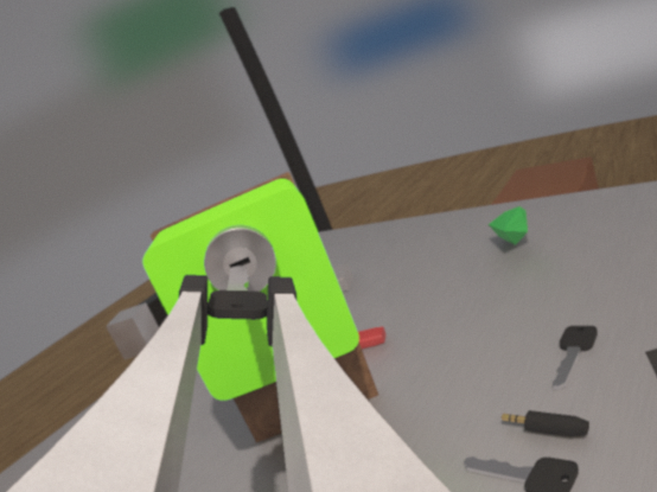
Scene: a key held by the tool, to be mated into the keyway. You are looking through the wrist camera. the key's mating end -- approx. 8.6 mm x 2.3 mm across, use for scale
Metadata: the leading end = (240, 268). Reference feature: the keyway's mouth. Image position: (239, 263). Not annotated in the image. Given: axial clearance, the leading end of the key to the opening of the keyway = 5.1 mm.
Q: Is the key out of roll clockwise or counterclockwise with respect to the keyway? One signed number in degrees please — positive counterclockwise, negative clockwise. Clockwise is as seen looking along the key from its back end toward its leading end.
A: -25.2
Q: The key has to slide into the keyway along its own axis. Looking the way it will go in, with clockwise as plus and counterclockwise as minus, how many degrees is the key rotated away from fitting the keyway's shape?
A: +25.2°
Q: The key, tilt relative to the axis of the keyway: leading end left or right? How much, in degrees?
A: 1.3 deg right
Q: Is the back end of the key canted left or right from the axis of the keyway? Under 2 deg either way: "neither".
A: neither
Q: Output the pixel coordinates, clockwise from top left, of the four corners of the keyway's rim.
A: (228, 264), (248, 256), (251, 262), (231, 270)
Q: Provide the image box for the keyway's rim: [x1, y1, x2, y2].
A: [228, 256, 251, 270]
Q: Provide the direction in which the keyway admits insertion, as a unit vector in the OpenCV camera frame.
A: [0.01, -0.29, 0.96]
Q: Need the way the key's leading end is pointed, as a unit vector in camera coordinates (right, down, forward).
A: [0.03, -0.29, 0.96]
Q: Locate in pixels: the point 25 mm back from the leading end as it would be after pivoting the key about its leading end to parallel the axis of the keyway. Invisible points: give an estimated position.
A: (240, 287)
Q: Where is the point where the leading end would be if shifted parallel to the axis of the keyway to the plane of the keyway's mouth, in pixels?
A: (240, 265)
